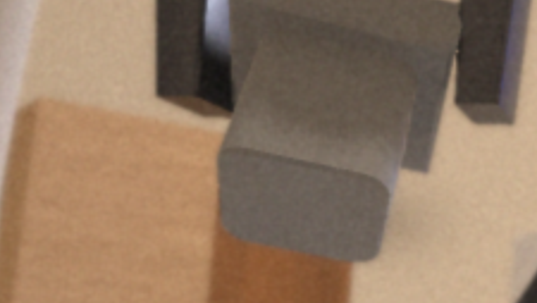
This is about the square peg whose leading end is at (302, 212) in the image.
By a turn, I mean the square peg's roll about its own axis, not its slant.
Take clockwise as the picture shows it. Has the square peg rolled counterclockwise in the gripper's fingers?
No
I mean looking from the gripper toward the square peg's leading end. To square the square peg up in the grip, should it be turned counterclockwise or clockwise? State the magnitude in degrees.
19° clockwise
